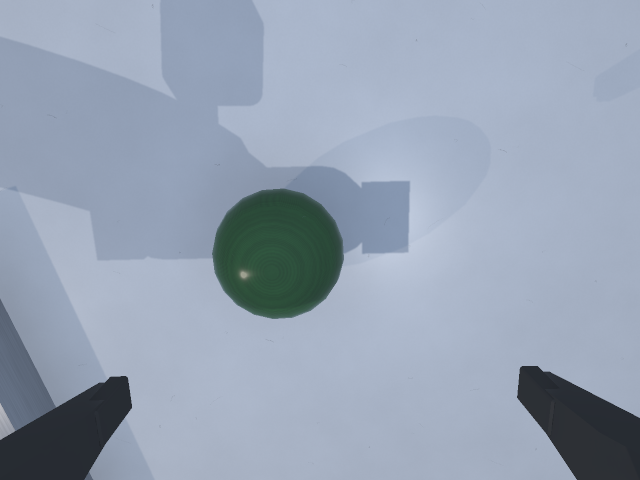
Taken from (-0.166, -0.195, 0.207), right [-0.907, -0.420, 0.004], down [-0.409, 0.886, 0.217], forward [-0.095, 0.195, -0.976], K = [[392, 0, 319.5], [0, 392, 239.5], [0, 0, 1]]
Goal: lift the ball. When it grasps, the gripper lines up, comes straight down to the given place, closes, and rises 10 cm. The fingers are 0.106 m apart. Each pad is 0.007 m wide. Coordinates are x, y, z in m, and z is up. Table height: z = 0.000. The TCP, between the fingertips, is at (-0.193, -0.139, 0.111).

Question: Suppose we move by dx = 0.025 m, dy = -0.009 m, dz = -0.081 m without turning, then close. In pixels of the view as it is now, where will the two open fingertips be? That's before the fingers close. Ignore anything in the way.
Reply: (168, 253) and (395, 247)

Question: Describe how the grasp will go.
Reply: It's held firmly, and lifts cleanly.

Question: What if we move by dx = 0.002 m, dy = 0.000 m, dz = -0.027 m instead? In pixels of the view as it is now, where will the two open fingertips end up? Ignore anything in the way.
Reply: (161, 342) and (472, 334)

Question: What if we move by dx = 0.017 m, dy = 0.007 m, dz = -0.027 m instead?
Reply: (115, 342) and (426, 334)
